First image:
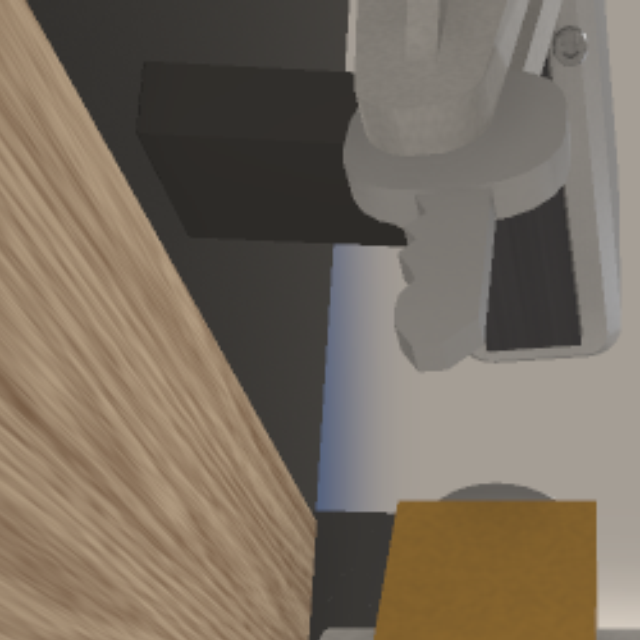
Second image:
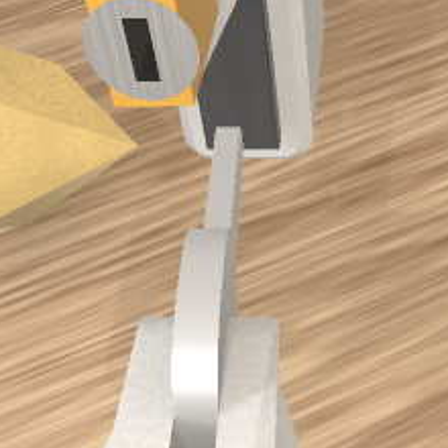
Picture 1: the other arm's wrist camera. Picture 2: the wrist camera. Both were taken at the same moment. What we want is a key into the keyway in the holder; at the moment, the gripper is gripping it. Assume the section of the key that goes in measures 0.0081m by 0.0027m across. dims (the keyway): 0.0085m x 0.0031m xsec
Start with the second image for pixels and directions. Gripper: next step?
Swing the key's tail end 3° to the left, pivoting on its tip. Twist it 5° anticlockwise, as seen from its tail end. Move the key 12.8 mm to the left and 0.9 mm toward the viewer. Then guide it straight in.
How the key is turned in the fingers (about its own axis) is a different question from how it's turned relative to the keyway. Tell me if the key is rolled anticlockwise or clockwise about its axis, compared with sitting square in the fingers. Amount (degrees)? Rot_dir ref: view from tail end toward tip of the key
0°
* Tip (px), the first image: x=429, y=358
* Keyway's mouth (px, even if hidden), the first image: x=501, y=548
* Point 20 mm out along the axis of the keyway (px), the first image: x=514, y=401
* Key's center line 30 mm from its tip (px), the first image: x=457, y=161
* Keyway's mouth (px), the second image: x=141, y=50
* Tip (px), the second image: x=231, y=140
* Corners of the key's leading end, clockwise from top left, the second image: x=219, y=131, x=242, y=132, x=243, y=149, x=220, y=148
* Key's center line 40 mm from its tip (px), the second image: x=203, y=414
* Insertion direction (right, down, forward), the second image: [0.05, -0.76, 0.65]
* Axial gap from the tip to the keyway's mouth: 10.3 mm
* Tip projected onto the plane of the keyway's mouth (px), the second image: x=241, y=90
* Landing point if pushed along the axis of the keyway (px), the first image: x=416, y=437
